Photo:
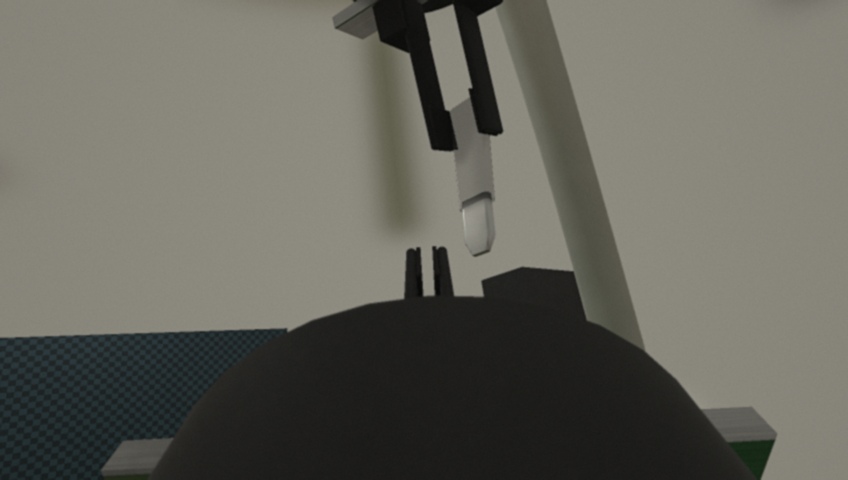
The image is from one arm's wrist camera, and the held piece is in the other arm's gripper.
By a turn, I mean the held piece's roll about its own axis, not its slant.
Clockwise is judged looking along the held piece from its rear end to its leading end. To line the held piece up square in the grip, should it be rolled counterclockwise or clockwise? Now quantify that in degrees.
Counterclockwise, 9 degrees
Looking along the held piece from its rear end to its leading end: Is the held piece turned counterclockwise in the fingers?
No
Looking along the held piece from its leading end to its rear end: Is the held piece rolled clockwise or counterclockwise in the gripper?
Counterclockwise
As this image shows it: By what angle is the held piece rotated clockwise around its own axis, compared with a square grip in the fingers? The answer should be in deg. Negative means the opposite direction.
-9
